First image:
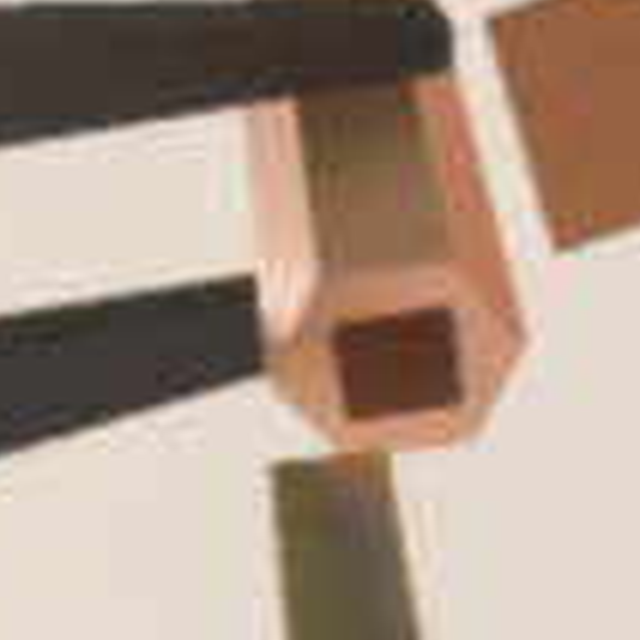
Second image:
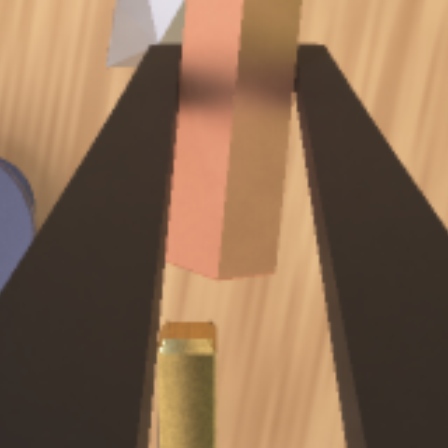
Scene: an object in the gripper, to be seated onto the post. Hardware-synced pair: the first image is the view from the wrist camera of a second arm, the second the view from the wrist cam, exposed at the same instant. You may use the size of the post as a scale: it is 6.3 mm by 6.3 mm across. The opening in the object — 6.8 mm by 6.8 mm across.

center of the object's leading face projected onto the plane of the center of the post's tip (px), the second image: (221, 311)
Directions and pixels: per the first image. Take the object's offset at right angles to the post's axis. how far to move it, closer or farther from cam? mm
farther, 3 mm
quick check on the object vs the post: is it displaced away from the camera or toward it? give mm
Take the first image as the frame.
toward the camera, 3 mm
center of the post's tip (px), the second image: (188, 330)
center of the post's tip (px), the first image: (330, 495)
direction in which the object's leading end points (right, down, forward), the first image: [0.05, 0.69, -0.73]
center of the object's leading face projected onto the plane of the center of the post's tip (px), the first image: (411, 427)
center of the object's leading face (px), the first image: (398, 365)
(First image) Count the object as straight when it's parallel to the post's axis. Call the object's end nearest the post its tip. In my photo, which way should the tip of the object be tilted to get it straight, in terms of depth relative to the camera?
Toward the camera
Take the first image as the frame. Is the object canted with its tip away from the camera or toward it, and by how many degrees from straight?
Tip away from the camera, 5.1°
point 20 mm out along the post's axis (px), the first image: (304, 315)
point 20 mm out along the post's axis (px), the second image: (187, 151)
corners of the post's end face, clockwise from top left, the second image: (165, 319), (212, 319), (212, 341), (163, 341)
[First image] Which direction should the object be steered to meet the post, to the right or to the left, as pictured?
It should be steered to the left.
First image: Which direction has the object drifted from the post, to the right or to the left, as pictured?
It has drifted to the right.
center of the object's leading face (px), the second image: (221, 256)
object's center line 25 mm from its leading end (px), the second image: (241, 37)
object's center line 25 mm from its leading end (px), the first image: (357, 137)
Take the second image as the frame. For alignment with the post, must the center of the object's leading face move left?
yes
